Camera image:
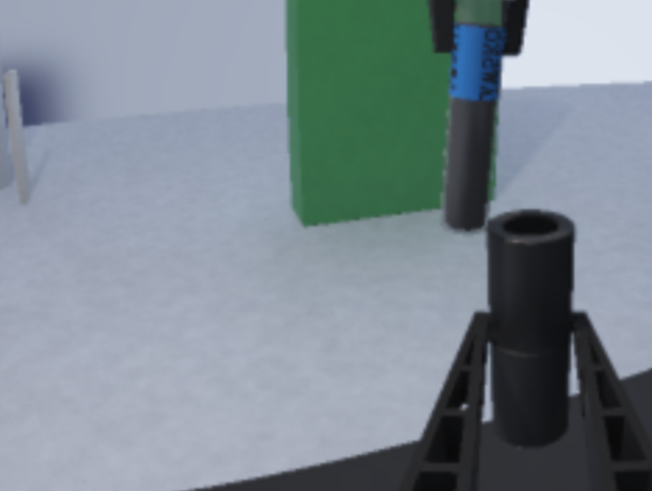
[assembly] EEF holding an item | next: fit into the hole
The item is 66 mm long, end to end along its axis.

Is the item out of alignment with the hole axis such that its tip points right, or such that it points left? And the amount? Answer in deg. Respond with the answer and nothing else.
6° left

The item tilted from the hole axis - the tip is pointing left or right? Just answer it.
left

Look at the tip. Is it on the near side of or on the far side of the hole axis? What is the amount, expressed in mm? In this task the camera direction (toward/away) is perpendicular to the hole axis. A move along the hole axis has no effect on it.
5.1 mm to the near side

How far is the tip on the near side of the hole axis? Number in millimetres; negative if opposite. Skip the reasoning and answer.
5.1
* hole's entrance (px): (530, 224)
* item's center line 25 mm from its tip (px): (471, 126)
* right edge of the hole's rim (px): (559, 223)
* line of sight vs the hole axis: 68°
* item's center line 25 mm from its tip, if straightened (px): (461, 126)
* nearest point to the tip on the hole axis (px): (530, 218)
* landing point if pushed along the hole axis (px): (464, 233)
